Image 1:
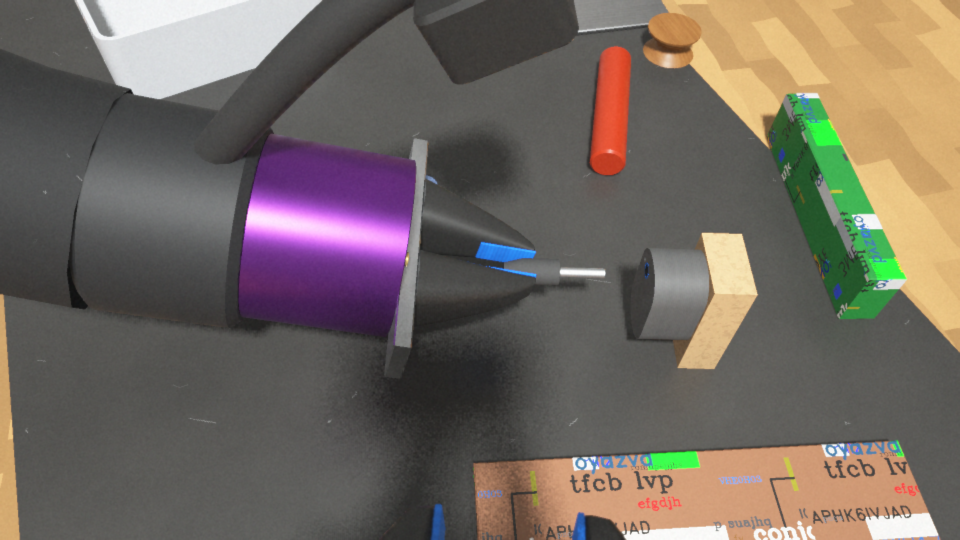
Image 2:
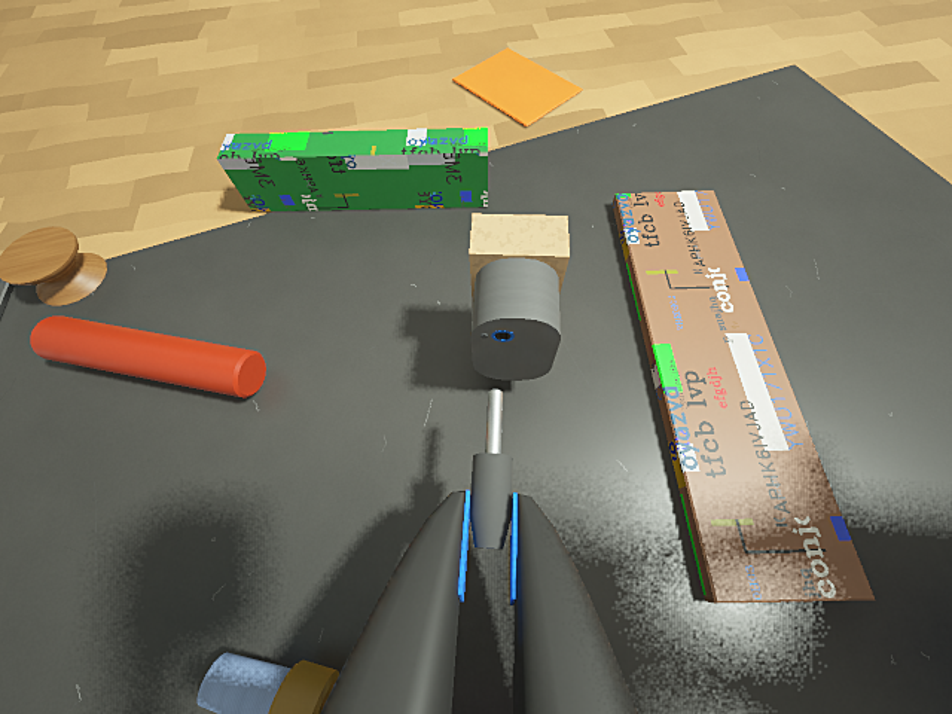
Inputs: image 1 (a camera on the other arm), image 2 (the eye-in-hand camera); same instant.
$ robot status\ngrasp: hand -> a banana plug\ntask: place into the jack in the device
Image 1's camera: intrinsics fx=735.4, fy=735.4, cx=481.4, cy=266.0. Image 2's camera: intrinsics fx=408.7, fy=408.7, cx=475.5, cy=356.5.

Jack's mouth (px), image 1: (646,270)
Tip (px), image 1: (605,273)
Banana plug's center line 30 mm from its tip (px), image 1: (526,271)
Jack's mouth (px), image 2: (502,336)
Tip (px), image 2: (495,390)
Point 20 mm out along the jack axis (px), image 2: (500,404)
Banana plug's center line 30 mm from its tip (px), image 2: (490,507)
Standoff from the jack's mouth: 14.6 mm
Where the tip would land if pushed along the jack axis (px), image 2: (497,343)
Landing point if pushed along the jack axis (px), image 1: (643,274)
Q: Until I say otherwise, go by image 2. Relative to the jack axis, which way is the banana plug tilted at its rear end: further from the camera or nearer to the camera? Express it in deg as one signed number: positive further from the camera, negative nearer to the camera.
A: 0
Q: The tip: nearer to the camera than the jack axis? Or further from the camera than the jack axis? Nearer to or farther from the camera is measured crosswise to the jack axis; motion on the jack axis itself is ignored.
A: Further
